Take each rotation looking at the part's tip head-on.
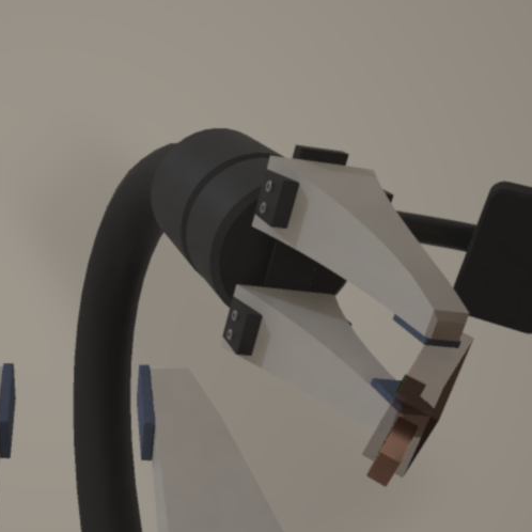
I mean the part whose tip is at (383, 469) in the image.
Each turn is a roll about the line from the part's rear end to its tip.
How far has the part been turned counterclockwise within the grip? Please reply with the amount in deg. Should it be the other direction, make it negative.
-9
